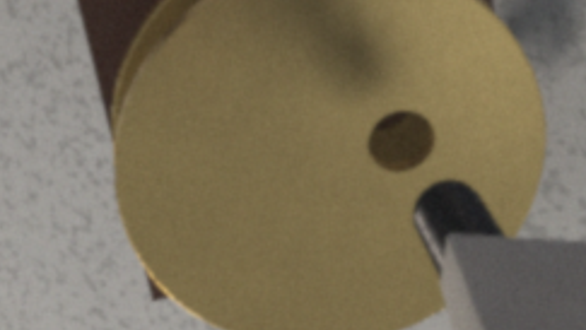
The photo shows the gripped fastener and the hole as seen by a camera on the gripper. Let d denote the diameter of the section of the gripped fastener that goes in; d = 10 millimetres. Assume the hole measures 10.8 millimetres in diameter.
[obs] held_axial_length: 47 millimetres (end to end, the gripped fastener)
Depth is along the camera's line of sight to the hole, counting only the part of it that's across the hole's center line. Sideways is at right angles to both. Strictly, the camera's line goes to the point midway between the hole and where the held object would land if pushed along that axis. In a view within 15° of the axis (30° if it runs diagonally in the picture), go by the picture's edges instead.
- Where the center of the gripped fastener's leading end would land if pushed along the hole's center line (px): (403, 129)
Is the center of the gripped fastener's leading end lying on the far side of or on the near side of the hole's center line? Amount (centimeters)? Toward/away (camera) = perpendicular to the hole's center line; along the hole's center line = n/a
0.18 cm to the near side
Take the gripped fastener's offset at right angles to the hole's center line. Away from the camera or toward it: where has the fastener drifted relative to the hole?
Toward it
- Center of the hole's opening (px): (401, 141)
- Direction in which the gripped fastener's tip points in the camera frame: [-0.10, -0.29, 0.95]
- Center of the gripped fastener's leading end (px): (446, 210)
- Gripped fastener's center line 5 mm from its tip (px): (455, 226)
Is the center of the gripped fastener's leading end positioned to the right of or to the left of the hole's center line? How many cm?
0.12 cm right
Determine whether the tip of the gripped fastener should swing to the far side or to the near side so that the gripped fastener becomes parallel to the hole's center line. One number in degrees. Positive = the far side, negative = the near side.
-5
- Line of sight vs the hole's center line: 30°
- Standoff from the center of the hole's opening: 2.54 cm
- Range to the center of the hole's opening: 19.7 cm
